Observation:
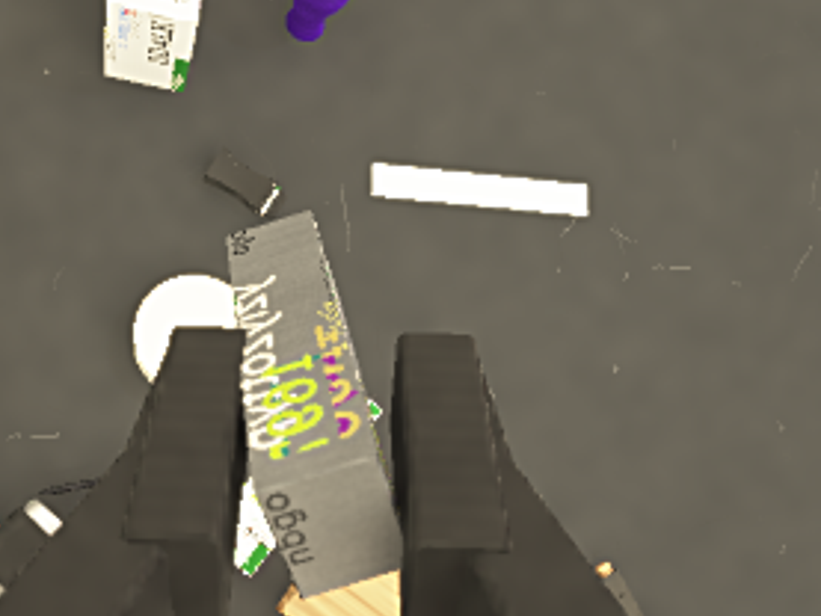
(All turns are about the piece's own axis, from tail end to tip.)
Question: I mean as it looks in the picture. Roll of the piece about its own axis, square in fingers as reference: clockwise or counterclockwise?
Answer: Counterclockwise
